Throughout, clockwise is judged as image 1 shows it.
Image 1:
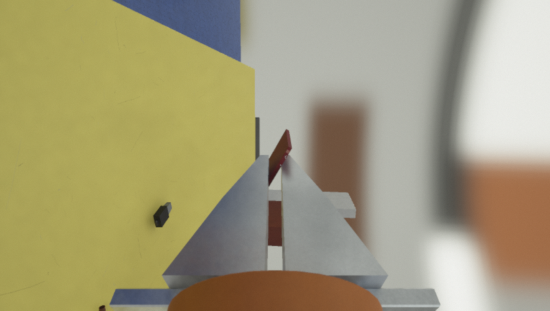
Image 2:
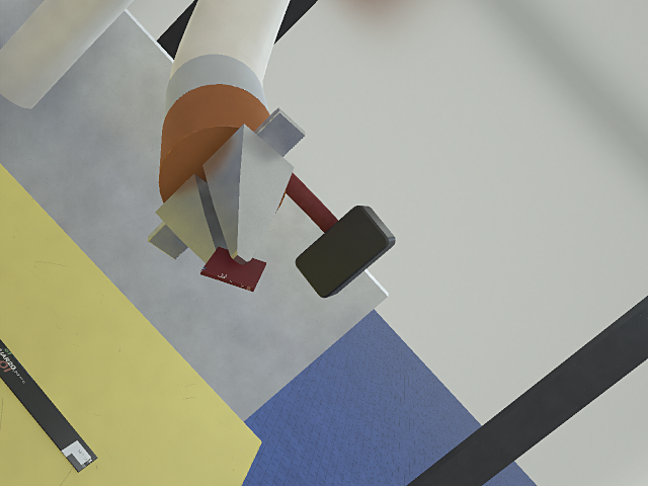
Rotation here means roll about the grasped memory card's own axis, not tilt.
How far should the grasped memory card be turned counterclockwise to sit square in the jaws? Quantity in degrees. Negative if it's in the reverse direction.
28
